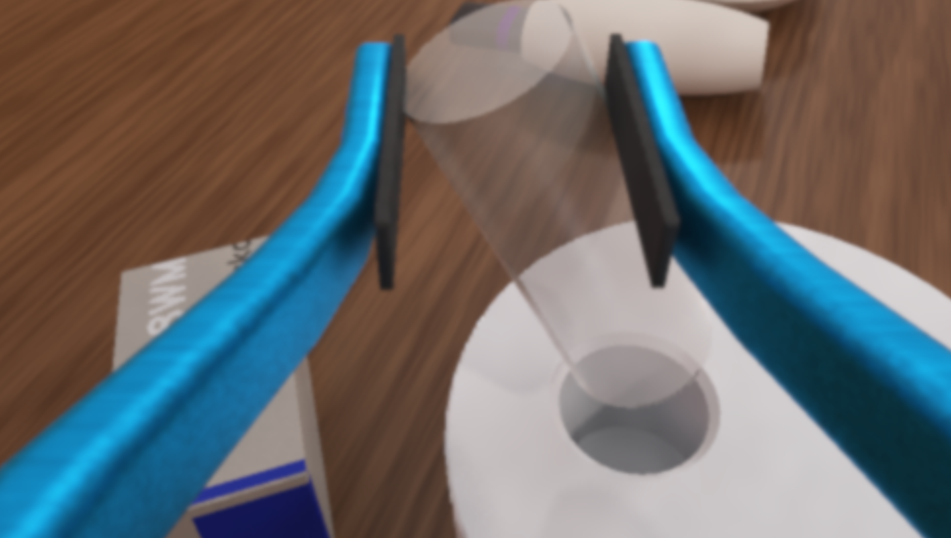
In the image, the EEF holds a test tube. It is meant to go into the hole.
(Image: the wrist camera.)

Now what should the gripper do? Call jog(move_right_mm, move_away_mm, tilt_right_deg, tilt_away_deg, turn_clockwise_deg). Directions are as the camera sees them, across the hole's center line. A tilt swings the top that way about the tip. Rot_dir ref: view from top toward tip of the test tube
jog(-0.6, 2.1, 20, 6, 0)
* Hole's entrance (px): (633, 399)
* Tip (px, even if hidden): (640, 343)
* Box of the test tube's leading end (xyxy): [577, 288, 706, 404]
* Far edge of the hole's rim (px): (636, 339)
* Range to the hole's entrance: 13.9 cm
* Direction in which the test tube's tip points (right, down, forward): [0.44, 0.75, 0.50]

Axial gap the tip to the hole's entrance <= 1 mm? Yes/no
No
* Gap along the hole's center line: 16 mm
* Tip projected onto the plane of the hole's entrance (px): (636, 411)
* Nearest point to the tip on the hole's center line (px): (636, 330)
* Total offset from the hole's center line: 2 mm
